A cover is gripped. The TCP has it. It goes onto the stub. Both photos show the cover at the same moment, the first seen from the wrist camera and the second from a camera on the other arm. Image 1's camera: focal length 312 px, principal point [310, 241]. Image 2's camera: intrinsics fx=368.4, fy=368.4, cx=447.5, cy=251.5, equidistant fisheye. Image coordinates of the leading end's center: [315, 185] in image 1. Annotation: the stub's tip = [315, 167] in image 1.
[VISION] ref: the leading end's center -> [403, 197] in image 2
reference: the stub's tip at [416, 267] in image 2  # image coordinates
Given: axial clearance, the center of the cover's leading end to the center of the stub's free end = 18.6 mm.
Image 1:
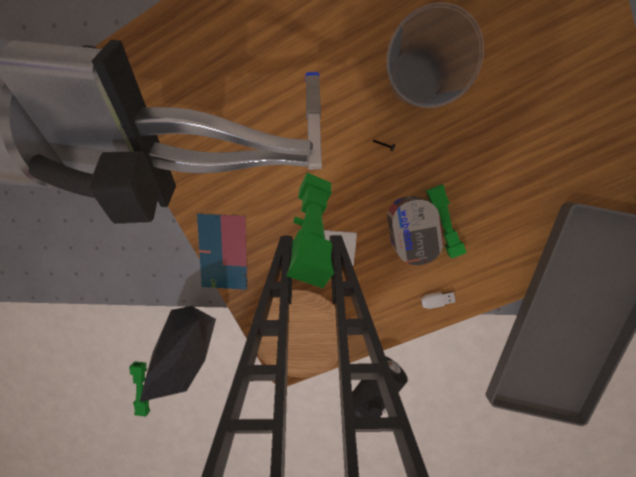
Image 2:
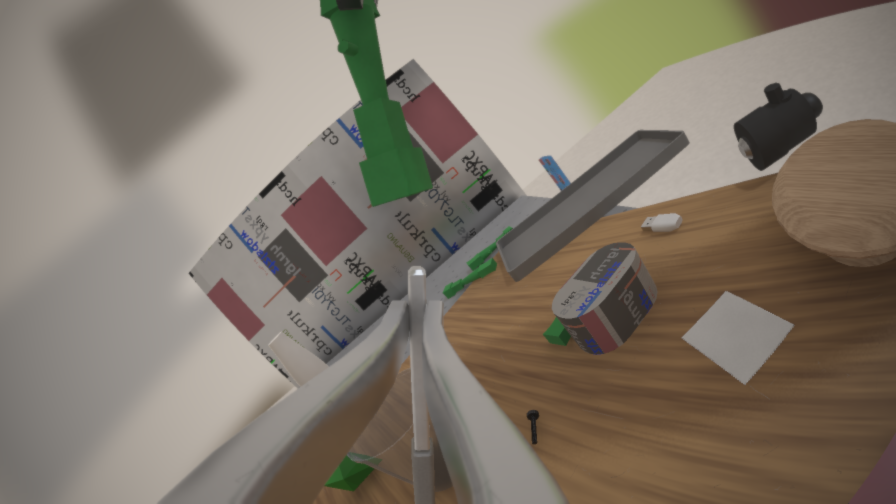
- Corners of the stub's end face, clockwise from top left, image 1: [309, 166], [320, 166], [320, 169], [309, 169]
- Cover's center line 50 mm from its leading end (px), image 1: [312, 237]
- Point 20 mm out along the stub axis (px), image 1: [315, 190]
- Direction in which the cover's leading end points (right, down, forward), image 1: [0.04, -0.62, 0.78]
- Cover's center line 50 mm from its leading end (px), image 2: [355, 27]
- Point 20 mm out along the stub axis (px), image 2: [415, 192]
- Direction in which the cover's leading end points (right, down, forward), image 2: [0.28, 0.94, 0.18]
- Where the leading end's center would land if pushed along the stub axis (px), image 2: [404, 268]
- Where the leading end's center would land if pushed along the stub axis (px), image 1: [314, 163]

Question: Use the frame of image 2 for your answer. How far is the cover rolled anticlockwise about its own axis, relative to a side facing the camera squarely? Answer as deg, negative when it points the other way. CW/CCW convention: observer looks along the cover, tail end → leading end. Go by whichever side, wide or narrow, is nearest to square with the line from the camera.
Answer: -26

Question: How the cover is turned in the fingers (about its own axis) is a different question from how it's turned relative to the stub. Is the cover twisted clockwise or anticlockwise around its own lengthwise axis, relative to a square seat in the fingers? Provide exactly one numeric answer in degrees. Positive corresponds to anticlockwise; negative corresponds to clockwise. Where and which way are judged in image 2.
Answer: -25

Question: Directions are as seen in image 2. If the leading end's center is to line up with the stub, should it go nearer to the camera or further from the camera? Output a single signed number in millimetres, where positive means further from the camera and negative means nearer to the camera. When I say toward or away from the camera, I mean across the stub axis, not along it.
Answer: 0.1

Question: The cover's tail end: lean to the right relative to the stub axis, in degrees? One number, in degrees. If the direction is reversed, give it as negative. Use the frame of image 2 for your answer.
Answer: -16

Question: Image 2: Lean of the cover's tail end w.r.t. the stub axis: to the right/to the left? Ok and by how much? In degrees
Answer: Left, 16 deg

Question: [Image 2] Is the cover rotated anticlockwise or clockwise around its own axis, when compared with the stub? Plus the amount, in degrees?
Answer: Clockwise, 24 deg

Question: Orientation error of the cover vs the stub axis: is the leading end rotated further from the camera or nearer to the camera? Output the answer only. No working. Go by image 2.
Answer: Further

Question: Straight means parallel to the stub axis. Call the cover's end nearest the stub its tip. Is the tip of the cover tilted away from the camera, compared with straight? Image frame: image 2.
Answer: Yes

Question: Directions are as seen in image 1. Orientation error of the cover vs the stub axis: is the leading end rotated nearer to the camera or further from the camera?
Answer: Further

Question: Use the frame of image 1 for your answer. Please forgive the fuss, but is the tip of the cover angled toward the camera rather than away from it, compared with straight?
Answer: No

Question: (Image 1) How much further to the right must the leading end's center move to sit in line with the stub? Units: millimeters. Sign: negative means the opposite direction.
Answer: 0.1
